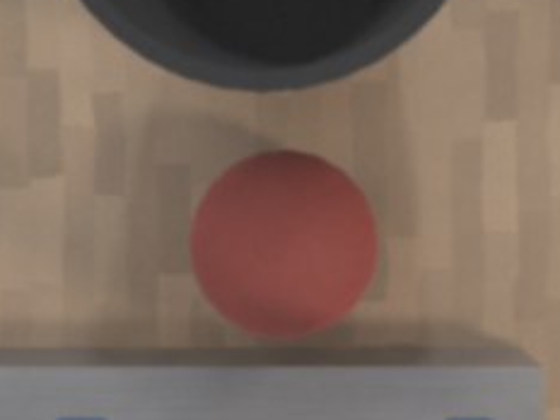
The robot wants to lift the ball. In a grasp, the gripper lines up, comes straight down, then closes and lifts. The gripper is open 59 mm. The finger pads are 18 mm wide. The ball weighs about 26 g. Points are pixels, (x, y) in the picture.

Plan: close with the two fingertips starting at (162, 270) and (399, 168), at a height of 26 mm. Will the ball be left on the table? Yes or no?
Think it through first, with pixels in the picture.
Way in: clear.
The fingers overlap it by 17 mm from their tips.
Width at the pads: 41 mm
Once gripped, the pads press on it about 10° from head-on.
Weight: about 26 g
Center of mass: (284, 243), 6 mm horizontally from the middle of where it's gripped
The pads can hold that.
Answer: No
